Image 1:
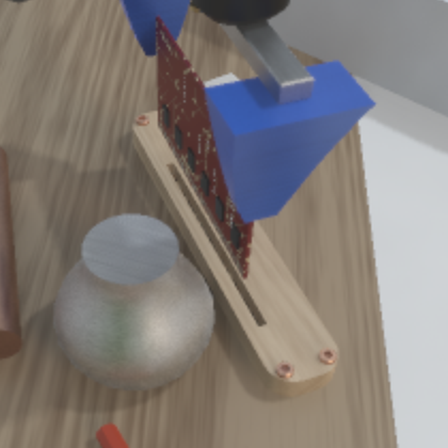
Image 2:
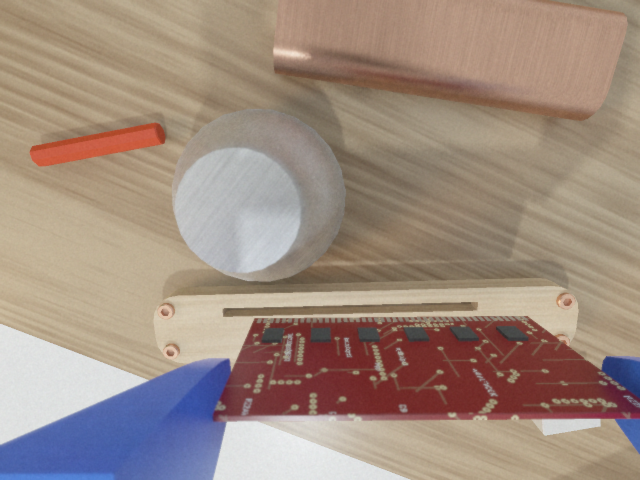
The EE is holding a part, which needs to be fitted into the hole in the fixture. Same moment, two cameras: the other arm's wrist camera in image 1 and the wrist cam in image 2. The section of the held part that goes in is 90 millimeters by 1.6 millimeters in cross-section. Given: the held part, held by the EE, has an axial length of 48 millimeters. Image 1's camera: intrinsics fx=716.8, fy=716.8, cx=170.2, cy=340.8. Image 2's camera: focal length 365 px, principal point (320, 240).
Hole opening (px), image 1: (212, 237)
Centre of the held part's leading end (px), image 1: (198, 195)
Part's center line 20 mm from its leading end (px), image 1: (200, 153)
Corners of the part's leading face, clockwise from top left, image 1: (160, 130), (163, 129), (244, 273), (240, 275)
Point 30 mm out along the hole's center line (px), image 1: (216, 176)
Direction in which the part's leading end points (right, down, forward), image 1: [0.01, 0.60, 0.80]
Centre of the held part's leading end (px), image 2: (390, 318)
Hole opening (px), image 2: (349, 309)
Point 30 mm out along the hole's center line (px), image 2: (357, 352)
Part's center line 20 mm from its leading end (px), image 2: (403, 348)
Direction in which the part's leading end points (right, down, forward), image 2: [0.00, -0.20, 0.98]
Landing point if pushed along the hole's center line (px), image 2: (385, 306)
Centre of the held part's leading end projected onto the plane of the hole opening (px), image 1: (197, 215)

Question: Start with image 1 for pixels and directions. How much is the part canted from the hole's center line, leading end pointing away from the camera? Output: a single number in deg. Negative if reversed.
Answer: 0

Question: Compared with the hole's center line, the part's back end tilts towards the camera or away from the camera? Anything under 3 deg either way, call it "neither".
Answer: neither

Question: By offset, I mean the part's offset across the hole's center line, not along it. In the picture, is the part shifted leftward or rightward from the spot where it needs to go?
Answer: It's shifted leftward.

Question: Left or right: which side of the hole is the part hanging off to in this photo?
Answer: left

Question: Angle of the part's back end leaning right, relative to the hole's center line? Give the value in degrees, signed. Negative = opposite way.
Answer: -1

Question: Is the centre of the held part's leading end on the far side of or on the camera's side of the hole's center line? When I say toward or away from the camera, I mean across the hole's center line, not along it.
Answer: Far side

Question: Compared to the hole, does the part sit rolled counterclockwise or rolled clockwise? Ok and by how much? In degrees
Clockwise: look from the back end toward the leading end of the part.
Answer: 1 deg clockwise
